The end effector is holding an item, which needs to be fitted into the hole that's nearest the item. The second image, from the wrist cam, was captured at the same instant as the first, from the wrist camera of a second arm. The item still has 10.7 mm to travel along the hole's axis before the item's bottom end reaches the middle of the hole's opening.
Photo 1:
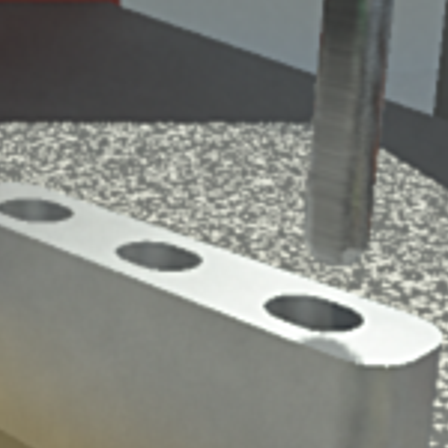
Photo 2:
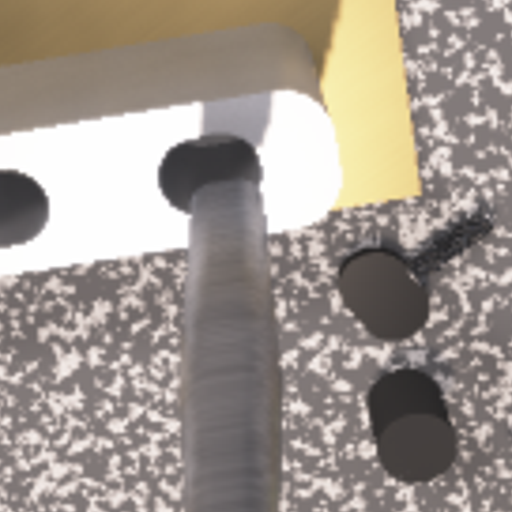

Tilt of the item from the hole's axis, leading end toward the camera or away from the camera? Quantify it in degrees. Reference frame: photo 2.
0.0°
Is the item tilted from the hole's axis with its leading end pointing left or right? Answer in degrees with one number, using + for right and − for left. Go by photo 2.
0.0
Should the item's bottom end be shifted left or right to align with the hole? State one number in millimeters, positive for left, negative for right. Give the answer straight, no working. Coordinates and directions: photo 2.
2.9
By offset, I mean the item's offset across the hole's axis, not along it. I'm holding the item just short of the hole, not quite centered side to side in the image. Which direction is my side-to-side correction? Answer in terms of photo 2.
Leftward.
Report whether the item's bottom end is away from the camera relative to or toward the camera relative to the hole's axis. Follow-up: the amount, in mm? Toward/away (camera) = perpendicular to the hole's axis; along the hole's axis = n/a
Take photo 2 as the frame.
0.8 mm toward
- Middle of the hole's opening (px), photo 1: [313, 312]
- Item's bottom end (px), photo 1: [333, 260]
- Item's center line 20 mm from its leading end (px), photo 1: [344, 149]
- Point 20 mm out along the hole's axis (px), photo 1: [323, 205]
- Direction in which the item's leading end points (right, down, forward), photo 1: [-0.06, 0.97, 0.22]
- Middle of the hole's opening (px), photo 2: [210, 175]
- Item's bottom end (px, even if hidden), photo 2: [227, 195]
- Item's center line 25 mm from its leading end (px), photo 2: [228, 264]
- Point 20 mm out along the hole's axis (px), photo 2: [208, 223]
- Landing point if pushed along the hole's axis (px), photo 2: [226, 171]
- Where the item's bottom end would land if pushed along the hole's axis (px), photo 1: [328, 317]
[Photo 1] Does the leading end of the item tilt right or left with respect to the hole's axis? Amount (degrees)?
0.0°
